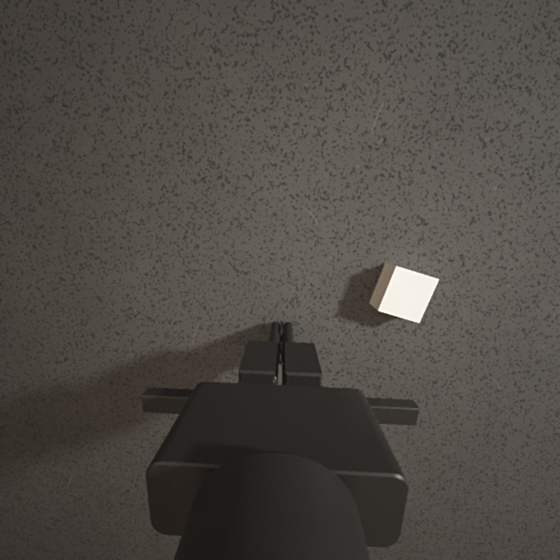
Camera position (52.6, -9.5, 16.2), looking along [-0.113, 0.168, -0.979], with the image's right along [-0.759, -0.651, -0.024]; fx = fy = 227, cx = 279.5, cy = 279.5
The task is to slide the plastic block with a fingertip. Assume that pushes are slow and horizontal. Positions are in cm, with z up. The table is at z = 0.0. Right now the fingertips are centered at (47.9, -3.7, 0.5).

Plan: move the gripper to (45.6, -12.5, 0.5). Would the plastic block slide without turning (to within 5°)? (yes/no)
no
